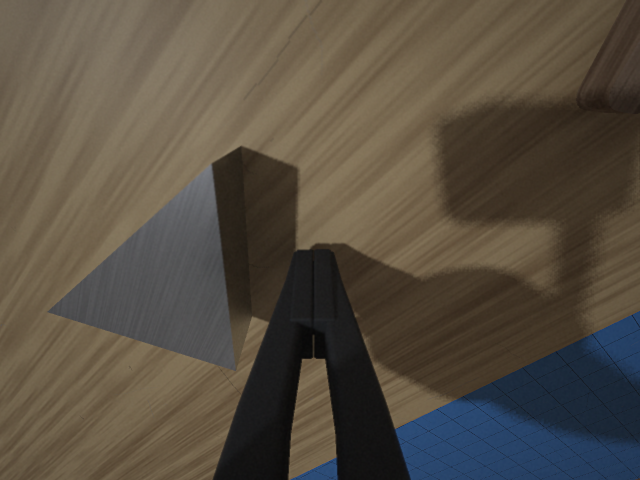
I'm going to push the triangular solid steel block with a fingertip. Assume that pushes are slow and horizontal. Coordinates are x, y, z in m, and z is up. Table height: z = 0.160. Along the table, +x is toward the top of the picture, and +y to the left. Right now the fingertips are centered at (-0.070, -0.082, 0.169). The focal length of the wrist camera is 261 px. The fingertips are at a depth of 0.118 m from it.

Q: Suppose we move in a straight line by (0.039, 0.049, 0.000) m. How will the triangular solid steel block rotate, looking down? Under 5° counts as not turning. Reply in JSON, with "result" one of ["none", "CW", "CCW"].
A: {"result": "CCW"}

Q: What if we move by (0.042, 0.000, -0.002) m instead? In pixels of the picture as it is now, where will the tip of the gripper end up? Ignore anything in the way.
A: (312, 174)

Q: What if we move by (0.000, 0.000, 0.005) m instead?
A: (313, 274)
